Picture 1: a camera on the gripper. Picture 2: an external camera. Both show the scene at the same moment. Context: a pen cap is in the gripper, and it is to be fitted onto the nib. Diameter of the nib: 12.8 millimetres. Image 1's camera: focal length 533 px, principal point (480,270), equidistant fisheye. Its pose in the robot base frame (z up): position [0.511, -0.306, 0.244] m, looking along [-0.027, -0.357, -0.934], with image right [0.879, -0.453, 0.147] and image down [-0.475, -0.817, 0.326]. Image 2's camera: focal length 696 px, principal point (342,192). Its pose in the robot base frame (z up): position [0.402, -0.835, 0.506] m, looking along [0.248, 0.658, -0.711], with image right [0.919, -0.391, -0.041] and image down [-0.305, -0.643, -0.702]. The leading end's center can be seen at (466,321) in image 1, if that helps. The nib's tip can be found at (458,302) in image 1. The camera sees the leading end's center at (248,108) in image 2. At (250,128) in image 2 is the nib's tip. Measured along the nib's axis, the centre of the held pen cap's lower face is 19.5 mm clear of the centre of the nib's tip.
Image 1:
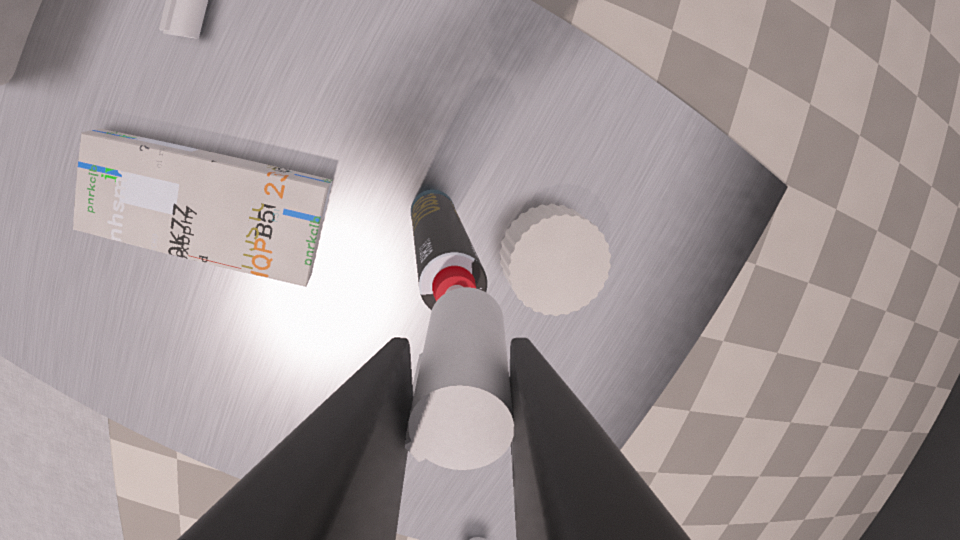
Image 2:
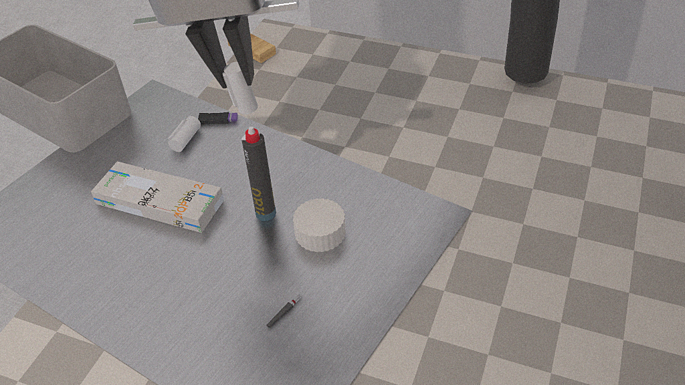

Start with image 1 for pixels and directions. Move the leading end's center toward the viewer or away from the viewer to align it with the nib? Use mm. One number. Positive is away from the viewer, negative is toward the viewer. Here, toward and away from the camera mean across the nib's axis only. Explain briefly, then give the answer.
Image 1: leading end at (466,321), nib at (458,302)
Image 2: leading end at (248,108), nib at (250,128)
Let g be the gap along the axis, d the offset away from image 1's camera, and s the offset to the right in image 1
s ≈ 0.7 mm
In image 1 it looks 4.8 mm out along the axis: 0.4 g + 0.92 d - 0.01 s = 4.8
In image 2 it looks 17.2 mm out along the axis: 0.77 g - 0.63 d - 0.02 s = 17.2
Solving: g = 19.6 mm, d = -3.3 mm
Answer: 3.3
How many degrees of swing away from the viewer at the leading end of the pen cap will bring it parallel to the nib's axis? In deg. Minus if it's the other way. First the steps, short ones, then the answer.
Leading end at (466,321)
30 mm back along its center line: (463,389)
If it were straight, that would be at (487,388)
The difference has a component of 5.3 px toward the viewer
At about 4.55 px/mm, that's 5.3 / 4.55 = 1.2 mm
Its back end leans asin(1.2 / 30) = 2° that way, so its leading end points away from the viewer
Answer: -2
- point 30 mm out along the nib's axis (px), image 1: (473,354)
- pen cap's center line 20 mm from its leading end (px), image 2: (241,89)
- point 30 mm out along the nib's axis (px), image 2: (246,101)
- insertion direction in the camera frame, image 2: [0.04, 0.70, 0.71]
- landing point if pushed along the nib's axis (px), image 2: (251,125)
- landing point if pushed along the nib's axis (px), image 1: (457,291)
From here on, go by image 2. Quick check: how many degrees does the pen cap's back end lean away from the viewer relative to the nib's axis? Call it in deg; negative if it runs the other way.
2
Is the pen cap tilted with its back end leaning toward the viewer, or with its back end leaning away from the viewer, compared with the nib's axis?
away
